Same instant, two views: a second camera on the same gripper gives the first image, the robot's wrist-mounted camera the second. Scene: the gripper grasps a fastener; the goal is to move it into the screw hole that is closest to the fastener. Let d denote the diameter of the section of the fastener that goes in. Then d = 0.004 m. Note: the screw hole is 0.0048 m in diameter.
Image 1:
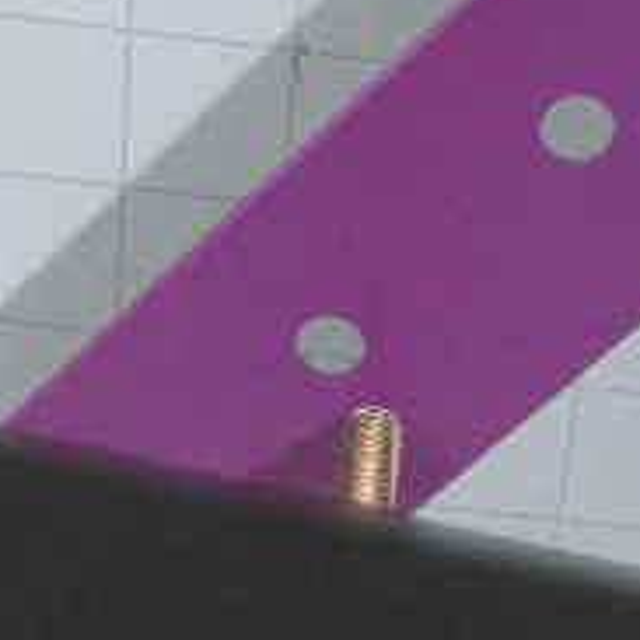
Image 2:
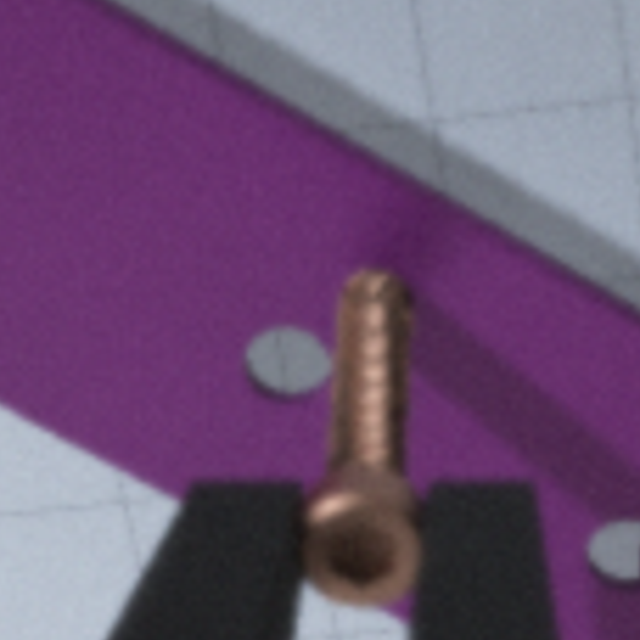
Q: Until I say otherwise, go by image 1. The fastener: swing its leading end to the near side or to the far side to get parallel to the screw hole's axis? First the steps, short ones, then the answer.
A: Leading end at [374, 430]
10 mm back along its center line: [363, 505]
If it were straight, that would be at [364, 498]
The difference has a component of 6.5 px to the far side
At about 13.65 px/mm, that's 6.5 / 13.65 = 0.5 mm
Its rear end leans asin(0.5 / 10) = 3° that way, so its leading end points to the near side
=> Far side
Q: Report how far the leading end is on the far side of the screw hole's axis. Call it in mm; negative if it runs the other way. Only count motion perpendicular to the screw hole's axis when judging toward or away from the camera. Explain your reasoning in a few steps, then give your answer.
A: Image 1: leading end at [374, 430], screw hole at [329, 349]
Image 2: leading end at [375, 300], screw hole at [287, 366]
Let g be the gap along the axis, d the offset away from image 1's camera, and s the offset to the right in image 1
s ≈ 3.9 mm
In image 1 it looks 4.8 mm out along the axis: 0.42 g + 0.91 d - 0.03 s = 4.8
In image 2 it looks -4.5 mm out along the axis: 0.48 g - 0.26 d - 0.84 s = -4.5
Solving: g = 0.3 mm, d = 5.3 mm
=> 5.3
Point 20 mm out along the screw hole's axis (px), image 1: [303, 487]
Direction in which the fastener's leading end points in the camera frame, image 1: [0.01, -0.51, 0.86]
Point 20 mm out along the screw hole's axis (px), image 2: [246, 558]
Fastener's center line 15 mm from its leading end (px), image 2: [368, 434]
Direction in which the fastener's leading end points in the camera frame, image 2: [-0.05, -0.47, 0.88]
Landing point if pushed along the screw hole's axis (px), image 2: [376, 298]
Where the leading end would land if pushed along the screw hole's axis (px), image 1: [374, 428]
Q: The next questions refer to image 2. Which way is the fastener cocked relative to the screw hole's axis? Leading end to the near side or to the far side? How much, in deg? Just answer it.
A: 1 deg to the far side
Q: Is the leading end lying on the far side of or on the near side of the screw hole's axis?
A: Near side
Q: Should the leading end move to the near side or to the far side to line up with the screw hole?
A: Far side
